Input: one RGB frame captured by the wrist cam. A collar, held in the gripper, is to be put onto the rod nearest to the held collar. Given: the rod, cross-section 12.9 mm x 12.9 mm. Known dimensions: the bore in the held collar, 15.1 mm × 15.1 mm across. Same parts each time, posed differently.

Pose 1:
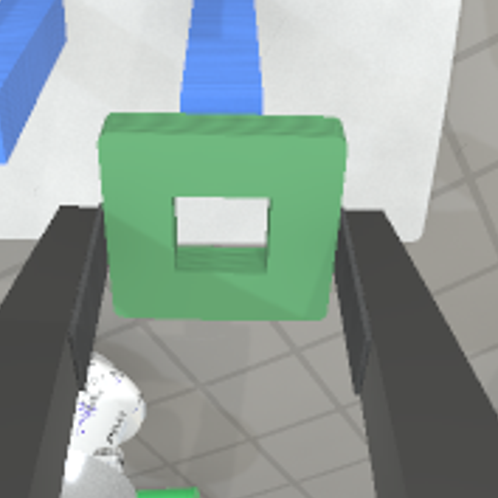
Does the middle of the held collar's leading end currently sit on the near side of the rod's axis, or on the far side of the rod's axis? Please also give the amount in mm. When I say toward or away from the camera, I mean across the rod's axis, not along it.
13 mm to the far side

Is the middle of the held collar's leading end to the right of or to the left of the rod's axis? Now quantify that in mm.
0 mm

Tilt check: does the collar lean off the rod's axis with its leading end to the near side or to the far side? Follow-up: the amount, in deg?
1° to the far side

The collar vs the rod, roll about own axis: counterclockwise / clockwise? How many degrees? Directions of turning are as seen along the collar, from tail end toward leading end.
1° clockwise

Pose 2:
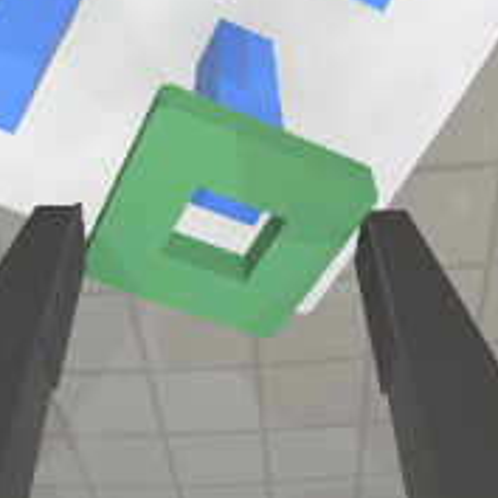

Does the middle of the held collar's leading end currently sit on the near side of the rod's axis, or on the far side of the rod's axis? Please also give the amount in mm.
4 mm to the far side

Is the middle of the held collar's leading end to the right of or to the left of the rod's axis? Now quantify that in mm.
2 mm left

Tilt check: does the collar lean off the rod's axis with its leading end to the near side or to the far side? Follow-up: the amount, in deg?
2° to the near side

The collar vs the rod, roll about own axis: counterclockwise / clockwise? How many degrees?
0°

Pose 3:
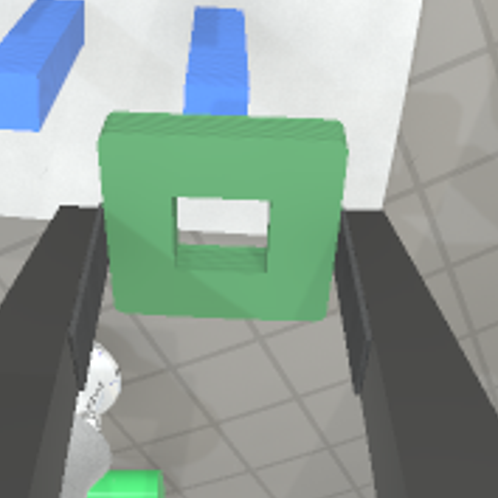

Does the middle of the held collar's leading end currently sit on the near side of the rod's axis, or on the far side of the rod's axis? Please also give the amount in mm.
2 mm to the far side

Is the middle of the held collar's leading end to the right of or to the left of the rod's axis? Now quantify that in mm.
2 mm right

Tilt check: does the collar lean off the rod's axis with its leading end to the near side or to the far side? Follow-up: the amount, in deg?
5° to the near side

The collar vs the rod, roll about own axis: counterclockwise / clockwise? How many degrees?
3° counterclockwise

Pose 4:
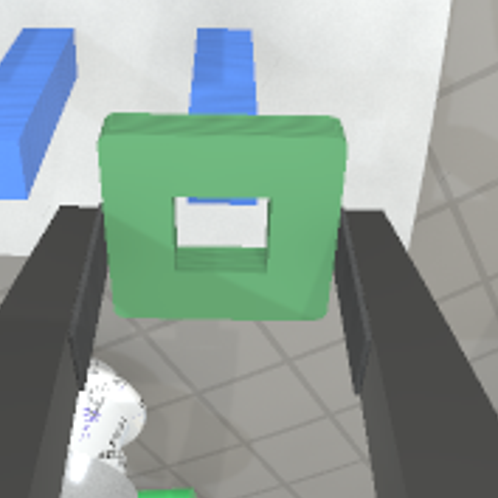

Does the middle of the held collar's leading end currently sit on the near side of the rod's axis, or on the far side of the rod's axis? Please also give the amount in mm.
0 mm

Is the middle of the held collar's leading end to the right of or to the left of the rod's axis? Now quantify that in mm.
0 mm

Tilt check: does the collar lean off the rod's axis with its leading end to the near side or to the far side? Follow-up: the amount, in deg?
0°

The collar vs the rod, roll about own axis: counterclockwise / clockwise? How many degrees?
0°

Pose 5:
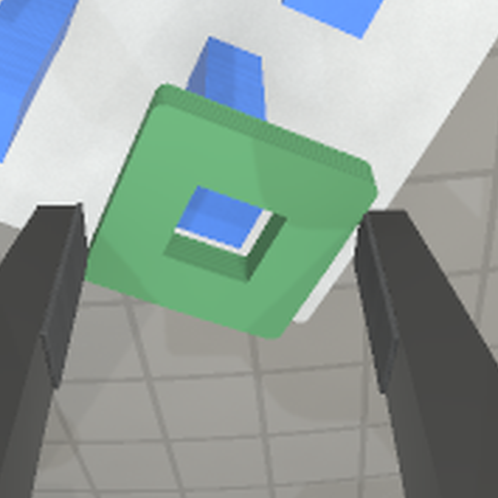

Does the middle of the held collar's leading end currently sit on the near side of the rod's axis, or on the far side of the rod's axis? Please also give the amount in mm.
0 mm

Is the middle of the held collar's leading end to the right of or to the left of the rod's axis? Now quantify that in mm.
1 mm right

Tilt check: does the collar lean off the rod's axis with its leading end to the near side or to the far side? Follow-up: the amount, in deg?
0°

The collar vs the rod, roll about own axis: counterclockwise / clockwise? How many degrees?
0°

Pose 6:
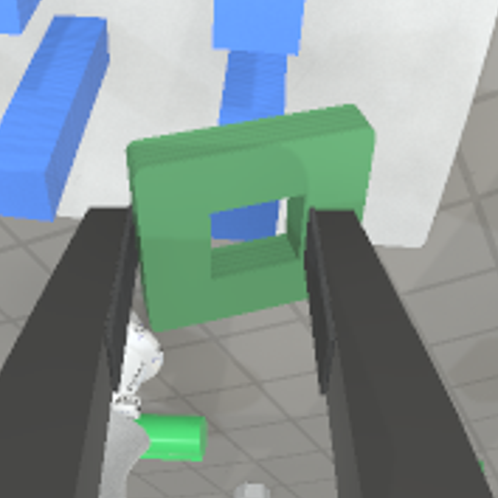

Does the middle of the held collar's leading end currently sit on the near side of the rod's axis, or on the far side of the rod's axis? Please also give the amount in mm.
10 mm to the near side

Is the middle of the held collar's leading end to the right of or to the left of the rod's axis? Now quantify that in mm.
0 mm

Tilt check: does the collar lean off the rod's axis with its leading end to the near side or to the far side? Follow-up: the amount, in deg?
5° to the far side

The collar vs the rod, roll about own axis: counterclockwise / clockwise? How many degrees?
2° counterclockwise

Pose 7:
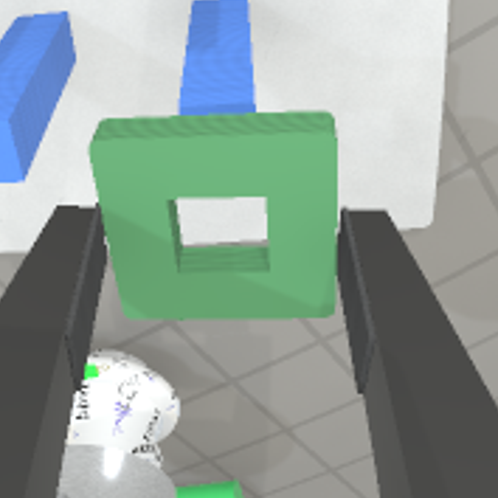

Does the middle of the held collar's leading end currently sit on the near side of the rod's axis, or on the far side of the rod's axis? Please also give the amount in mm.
8 mm to the far side

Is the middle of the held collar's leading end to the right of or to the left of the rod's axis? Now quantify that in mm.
1 mm right

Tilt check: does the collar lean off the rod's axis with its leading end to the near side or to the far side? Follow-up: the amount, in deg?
0°

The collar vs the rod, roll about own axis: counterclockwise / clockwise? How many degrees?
0°

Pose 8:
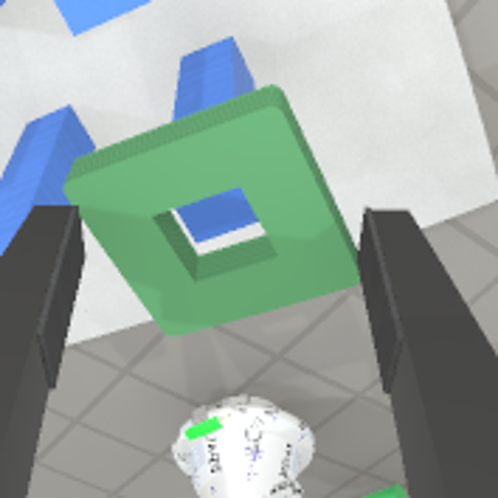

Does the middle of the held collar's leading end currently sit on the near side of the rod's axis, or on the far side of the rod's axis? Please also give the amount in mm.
1 mm to the near side

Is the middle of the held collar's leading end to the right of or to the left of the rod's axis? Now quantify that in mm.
1 mm right

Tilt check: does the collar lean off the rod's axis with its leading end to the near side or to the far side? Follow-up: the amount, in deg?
2° to the near side

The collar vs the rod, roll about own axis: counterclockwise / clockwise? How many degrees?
1° counterclockwise
